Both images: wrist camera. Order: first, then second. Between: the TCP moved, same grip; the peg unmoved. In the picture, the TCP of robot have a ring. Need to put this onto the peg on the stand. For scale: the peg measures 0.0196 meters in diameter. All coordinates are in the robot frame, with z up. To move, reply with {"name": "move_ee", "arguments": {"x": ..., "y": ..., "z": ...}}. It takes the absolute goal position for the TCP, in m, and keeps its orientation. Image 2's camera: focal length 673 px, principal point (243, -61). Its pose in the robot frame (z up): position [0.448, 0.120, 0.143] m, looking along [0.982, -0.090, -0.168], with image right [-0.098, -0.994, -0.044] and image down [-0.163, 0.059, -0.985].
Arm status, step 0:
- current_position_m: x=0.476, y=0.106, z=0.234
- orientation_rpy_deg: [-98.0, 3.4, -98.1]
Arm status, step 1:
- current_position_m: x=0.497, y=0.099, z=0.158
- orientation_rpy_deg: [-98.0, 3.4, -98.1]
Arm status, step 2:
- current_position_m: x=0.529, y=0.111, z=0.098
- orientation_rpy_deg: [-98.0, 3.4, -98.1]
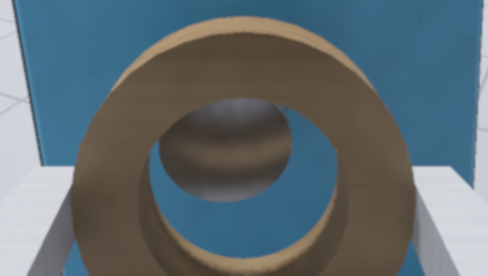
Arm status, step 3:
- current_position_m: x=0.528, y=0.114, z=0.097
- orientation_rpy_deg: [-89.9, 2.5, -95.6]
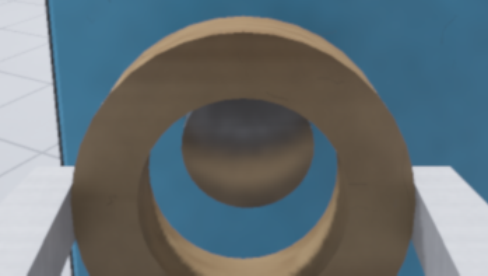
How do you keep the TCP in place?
{"name": "move_ee", "arguments": {"x": 0.528, "y": 0.114, "z": 0.097}}
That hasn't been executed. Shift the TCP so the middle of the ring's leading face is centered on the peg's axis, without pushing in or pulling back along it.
{"name": "move_ee", "arguments": {"x": 0.528, "y": 0.113, "z": 0.096}}
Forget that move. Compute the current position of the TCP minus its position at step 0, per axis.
x=0.052, y=0.008, z=-0.137
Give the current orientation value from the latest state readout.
[-89.9, 2.5, -95.6]
